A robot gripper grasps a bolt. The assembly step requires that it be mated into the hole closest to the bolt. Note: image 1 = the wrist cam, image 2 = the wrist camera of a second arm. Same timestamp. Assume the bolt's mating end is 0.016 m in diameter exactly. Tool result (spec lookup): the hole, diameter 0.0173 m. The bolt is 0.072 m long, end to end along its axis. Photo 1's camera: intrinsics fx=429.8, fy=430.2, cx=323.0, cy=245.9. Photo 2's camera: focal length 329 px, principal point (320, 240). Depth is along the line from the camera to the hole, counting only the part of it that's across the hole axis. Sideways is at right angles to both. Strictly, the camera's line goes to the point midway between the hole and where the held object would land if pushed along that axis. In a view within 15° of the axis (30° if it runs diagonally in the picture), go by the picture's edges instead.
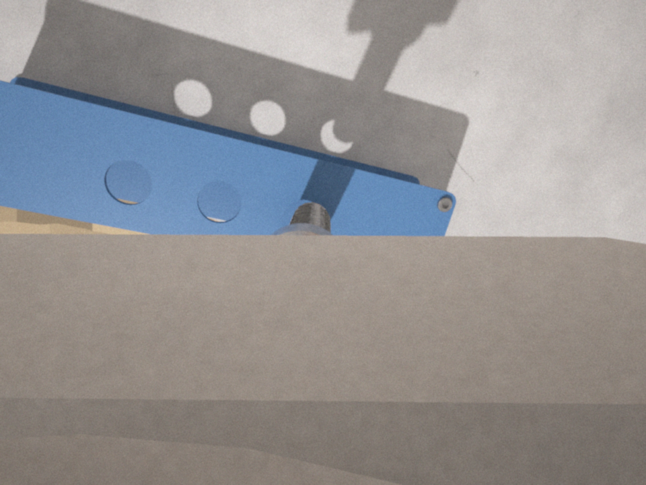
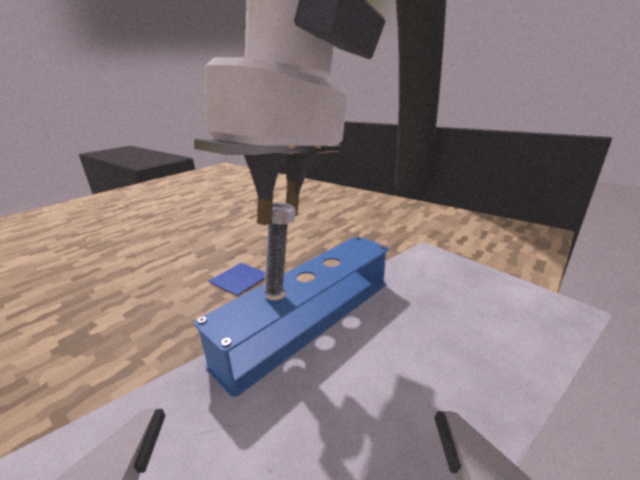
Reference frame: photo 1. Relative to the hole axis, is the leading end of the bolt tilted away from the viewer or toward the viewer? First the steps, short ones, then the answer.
Leading end at (311, 220)
20 mm back along its center line: (309, 232)
If it were straight, that would be at (318, 234)
The difference has a component of 6.3 px toward the viewer
At about 2.59 px/mm, that's 6.3 / 2.59 = 2.4 mm
Its rear end leans asin(2.4 / 20) = 7° that way, so its leading end points away from the viewer
Answer: away
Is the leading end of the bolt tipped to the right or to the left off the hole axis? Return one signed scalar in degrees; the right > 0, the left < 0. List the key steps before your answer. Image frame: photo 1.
Leading end at (311, 220)
20 mm back along its center line: (309, 232)
If it were straight, that would be at (318, 234)
The difference has a component of 7.3 px to the left
At about 2.73 px/mm, that's 7.3 / 2.73 = 2.7 mm
Its rear end leans asin(2.7 / 20) = 8° that way, so its leading end points to the right
Answer: 8
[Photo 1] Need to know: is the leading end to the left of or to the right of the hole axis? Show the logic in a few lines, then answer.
Leading end at (311, 220), hole at (302, 220)
Gap along the axis ≈ 3.8 mm
Pushed straight in, it lands at (310, 218)
Its miss has a component of 7.4 px to the right
Scale that way ≈ 2.39 px/mm
Offset = 7.4 / 2.39 = 3.1 mm
Answer: right
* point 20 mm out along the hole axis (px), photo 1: (308, 233)
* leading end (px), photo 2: (273, 291)
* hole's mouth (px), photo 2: (275, 293)
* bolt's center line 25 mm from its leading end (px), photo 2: (275, 263)
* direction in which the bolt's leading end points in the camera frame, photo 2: [-0.10, 0.94, 0.33]
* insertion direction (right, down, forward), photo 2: [0.03, 0.90, 0.44]
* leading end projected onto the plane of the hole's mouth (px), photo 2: (273, 295)
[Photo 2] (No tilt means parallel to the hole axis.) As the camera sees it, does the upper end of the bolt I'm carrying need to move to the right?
No
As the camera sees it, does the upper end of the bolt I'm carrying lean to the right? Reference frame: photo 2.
Yes
